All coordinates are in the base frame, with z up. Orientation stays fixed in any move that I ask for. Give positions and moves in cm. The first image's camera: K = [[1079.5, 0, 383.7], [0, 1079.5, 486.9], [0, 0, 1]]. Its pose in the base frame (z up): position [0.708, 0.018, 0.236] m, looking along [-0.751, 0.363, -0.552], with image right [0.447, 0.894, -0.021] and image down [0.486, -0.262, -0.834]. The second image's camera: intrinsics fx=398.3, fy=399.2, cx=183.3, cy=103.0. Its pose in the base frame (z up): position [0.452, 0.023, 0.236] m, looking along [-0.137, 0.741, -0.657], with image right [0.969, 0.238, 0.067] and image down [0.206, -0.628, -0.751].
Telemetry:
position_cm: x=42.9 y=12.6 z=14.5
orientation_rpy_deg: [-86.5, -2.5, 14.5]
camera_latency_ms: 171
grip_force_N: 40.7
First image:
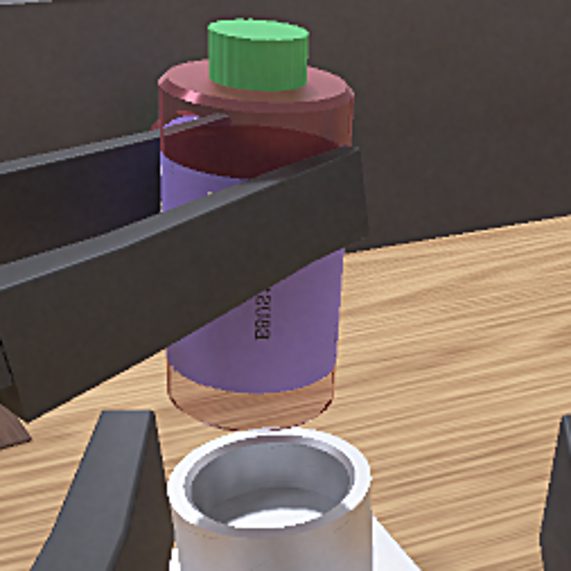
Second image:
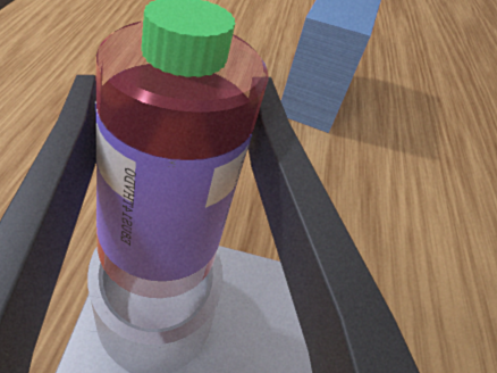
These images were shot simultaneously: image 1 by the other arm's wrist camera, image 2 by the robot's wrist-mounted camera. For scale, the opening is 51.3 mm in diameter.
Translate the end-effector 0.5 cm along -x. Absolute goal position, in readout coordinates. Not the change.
x=42.4 y=12.6 z=14.5
